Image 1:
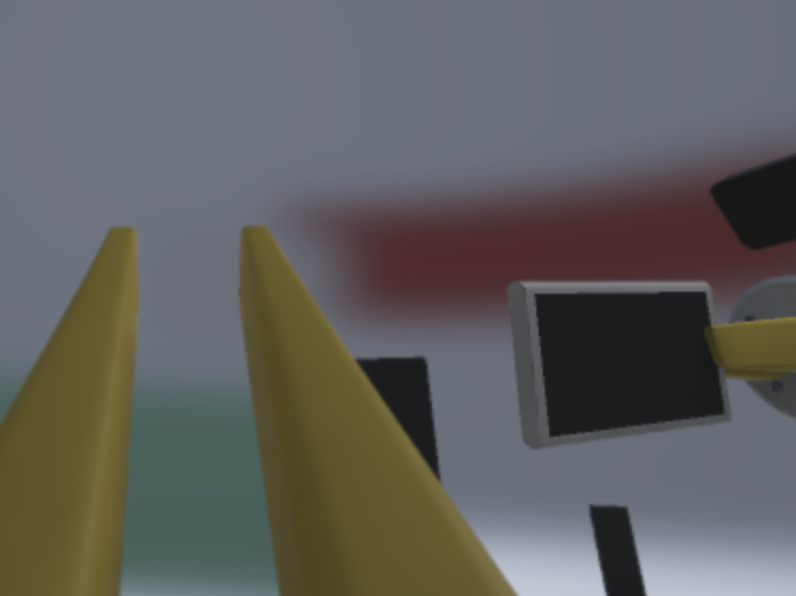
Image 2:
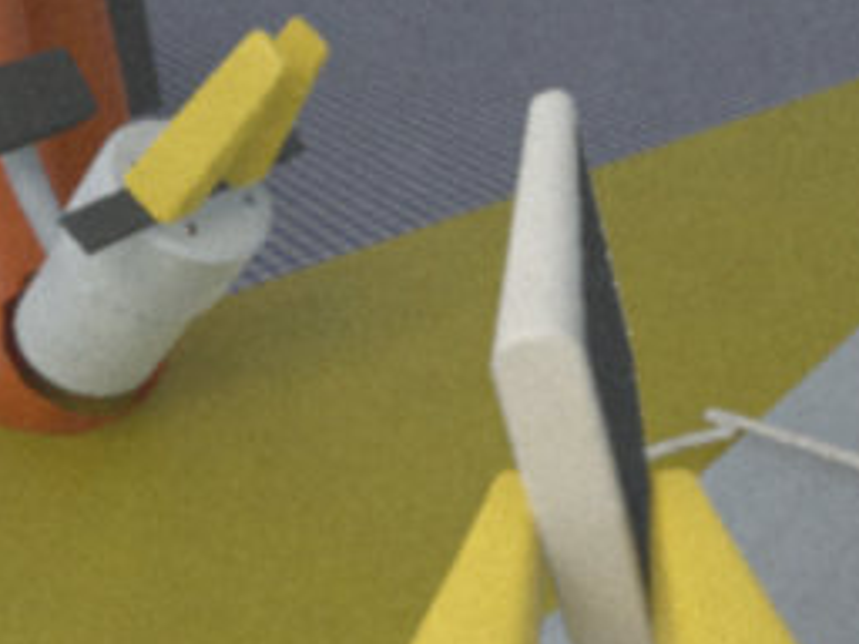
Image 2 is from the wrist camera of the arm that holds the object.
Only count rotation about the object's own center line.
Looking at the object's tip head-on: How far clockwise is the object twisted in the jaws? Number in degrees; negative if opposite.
12.8
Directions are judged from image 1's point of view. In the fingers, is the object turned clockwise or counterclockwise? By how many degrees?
Clockwise, 12.8°
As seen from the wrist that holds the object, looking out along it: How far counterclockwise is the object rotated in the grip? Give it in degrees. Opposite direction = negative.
12.8
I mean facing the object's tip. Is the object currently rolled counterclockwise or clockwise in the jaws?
Clockwise
